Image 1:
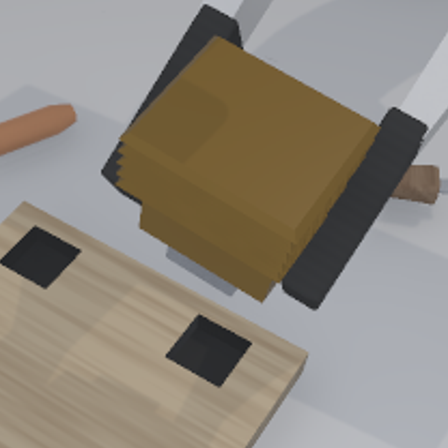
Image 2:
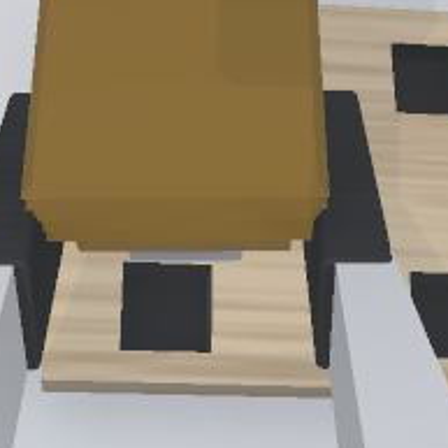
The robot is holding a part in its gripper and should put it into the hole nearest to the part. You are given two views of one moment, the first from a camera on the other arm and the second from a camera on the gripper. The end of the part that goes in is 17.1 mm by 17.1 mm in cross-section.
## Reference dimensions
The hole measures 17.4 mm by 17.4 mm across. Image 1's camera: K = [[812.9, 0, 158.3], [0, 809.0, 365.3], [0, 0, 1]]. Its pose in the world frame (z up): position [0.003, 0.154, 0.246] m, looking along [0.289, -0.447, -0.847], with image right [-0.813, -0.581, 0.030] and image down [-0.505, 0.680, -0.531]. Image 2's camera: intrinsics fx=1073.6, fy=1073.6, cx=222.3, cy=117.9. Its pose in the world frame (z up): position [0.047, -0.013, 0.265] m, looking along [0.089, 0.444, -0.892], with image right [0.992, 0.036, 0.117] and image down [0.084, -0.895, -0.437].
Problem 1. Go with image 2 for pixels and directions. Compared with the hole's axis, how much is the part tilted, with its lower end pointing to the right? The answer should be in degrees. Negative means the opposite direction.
7.4

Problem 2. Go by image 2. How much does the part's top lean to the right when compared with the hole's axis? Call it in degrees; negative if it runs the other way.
-7.4

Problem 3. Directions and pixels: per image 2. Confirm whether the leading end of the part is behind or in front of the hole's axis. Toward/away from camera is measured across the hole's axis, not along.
Behind

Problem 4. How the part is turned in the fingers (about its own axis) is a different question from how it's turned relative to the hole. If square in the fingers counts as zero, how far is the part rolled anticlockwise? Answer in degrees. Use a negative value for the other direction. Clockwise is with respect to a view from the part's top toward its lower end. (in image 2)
0.0

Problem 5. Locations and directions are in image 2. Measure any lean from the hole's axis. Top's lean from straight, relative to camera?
2.1° away from the camera.

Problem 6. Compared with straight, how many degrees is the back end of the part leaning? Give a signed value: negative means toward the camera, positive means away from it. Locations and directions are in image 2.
+2.1°
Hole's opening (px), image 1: (208, 349)
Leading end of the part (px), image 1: (217, 252)
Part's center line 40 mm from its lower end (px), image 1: (253, 130)
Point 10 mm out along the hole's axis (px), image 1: (212, 328)
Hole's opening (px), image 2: (166, 306)
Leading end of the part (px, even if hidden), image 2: (186, 212)
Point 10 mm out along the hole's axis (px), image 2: (170, 291)
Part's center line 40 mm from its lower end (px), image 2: (176, 78)
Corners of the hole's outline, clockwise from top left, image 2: (123, 261), (211, 264), (211, 352), (119, 350)
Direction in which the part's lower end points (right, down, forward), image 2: [0.00, 0.50, 0.87]
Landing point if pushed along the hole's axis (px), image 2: (167, 292)
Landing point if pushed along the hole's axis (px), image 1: (203, 356)

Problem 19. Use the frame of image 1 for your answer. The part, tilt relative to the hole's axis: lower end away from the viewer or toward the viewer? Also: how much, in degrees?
Away, 6.1°

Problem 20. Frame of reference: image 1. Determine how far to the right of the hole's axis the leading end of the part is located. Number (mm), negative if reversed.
-1.2
